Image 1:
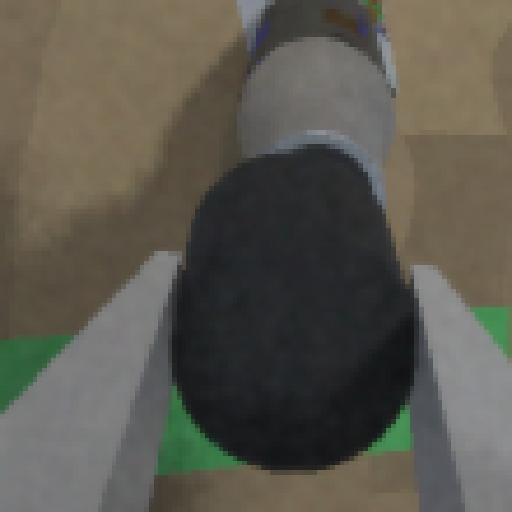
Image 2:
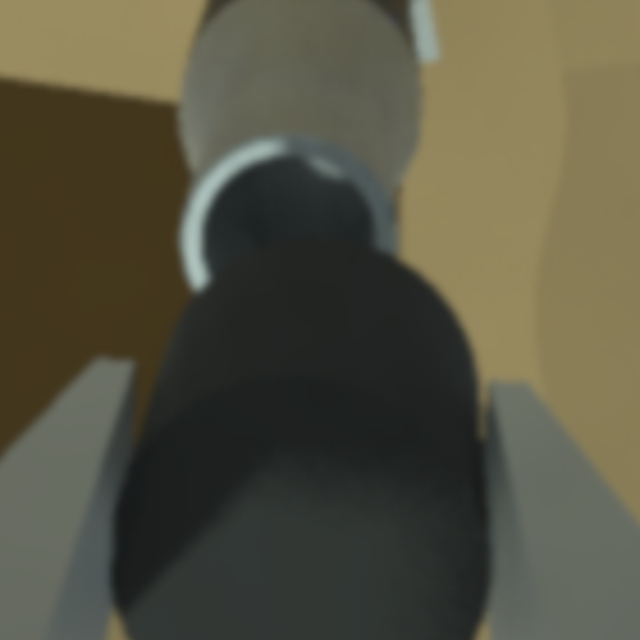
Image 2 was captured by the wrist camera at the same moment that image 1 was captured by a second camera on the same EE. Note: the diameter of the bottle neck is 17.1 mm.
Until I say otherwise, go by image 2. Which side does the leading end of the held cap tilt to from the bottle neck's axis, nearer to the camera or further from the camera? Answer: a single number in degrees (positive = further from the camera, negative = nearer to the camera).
0
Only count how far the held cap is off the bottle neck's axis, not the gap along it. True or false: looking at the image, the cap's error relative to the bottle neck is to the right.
True
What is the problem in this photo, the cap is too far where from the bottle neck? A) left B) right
B
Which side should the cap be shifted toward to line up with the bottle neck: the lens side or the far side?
the lens side
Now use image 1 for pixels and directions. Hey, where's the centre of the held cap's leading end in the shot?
(289, 252)
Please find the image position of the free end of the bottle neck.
(316, 201)
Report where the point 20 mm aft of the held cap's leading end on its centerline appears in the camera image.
(293, 330)
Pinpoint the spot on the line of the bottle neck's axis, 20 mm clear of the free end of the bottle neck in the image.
(316, 258)
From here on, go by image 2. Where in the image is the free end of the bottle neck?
(288, 242)
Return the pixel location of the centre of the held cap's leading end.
(320, 391)
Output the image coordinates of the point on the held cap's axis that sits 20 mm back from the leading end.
(302, 528)
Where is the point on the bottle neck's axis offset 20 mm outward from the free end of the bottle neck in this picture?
(280, 337)
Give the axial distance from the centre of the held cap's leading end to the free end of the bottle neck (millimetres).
24 mm
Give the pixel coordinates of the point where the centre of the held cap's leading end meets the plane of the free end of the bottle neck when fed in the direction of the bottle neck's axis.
(324, 268)
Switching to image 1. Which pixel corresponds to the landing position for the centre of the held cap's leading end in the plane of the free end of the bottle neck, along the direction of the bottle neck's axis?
(293, 183)
